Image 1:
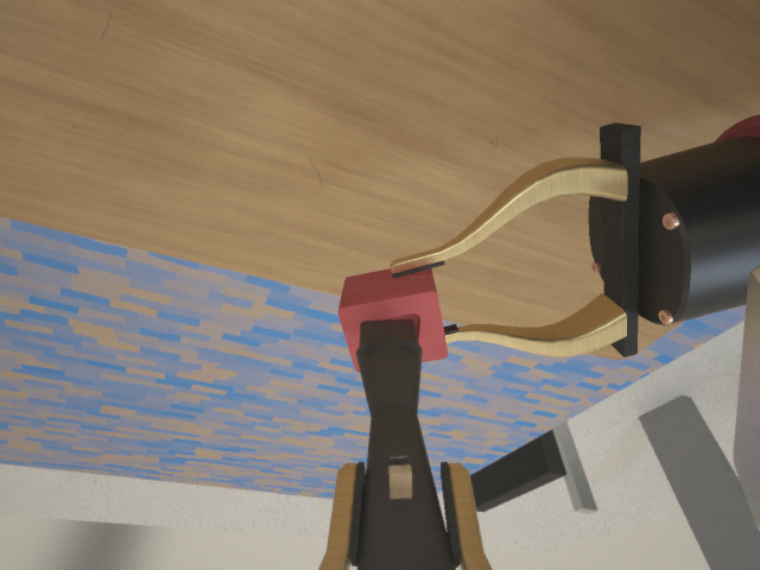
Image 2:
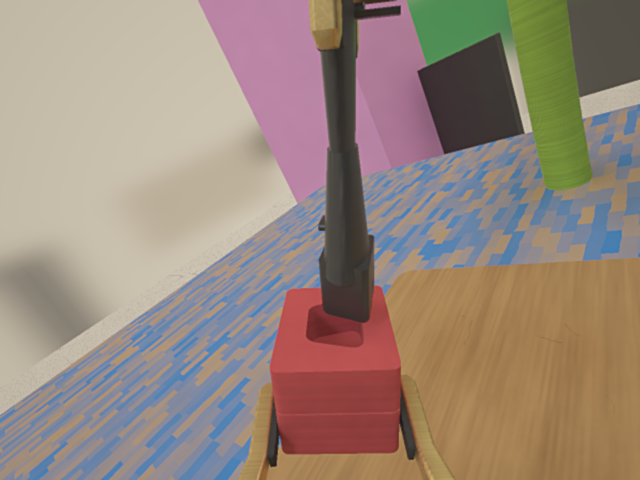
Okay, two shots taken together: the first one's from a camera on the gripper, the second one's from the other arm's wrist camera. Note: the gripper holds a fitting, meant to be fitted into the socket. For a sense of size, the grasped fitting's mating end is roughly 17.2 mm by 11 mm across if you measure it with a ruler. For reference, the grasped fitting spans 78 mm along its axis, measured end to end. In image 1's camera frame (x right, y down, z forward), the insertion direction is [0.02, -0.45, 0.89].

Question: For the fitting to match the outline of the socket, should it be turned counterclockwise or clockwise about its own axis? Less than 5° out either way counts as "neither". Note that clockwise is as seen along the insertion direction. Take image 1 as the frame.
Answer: Counterclockwise
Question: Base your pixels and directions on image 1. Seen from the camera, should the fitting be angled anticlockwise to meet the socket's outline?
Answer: Yes
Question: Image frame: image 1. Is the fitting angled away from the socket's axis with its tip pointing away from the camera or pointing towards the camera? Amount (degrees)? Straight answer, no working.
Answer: Away, 0.2°
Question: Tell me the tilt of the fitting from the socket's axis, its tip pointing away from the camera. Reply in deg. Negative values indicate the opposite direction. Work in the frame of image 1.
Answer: 0.2
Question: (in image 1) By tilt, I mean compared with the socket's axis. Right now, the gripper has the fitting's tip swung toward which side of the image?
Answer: Left
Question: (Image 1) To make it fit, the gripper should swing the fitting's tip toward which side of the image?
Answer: Right
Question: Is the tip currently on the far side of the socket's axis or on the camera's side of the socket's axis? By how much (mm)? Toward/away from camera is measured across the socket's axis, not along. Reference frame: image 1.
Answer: Camera's side, 3 mm
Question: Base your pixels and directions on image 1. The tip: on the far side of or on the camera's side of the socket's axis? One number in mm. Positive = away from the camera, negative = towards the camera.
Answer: -3
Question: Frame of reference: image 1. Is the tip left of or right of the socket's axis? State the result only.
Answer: Left
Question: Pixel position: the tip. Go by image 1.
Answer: (387, 333)
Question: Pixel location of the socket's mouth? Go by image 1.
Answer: (394, 334)
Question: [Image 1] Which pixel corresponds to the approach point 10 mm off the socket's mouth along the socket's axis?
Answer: (394, 351)
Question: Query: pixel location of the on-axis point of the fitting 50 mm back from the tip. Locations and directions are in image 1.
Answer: (397, 463)
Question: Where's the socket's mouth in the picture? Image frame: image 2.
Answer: (334, 321)
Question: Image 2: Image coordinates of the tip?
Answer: (349, 299)
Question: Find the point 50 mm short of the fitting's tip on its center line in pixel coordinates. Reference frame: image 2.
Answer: (339, 65)
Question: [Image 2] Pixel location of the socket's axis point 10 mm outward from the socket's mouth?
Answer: (332, 285)
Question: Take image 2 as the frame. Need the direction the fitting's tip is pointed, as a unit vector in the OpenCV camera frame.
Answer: [0.07, 0.90, 0.42]
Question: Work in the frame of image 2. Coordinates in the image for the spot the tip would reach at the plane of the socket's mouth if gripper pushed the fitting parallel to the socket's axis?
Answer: (350, 317)
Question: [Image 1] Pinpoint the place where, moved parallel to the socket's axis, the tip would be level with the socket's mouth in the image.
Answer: (387, 325)
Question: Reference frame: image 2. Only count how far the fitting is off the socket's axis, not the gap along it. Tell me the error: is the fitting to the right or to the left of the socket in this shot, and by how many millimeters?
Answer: To the right, 4 millimeters
